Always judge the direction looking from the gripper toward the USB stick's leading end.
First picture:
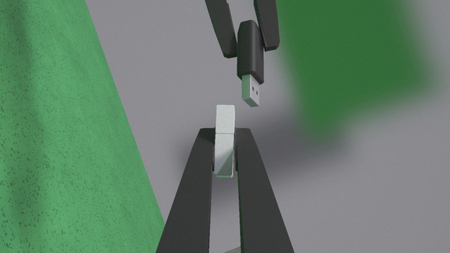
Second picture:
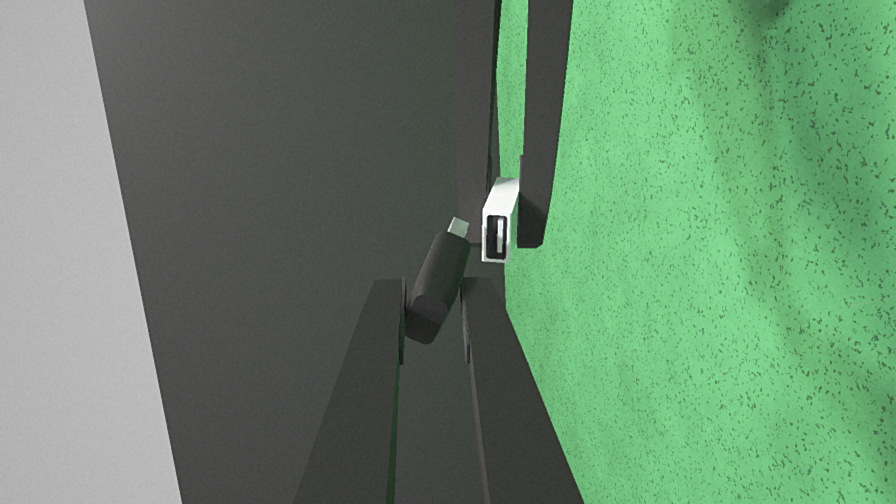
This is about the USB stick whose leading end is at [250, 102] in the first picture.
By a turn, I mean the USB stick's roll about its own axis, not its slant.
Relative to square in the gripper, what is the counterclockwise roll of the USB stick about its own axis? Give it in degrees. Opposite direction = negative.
-21.9
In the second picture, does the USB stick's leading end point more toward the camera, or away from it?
Away
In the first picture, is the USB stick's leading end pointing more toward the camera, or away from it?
Toward
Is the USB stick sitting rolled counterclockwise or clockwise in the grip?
Clockwise
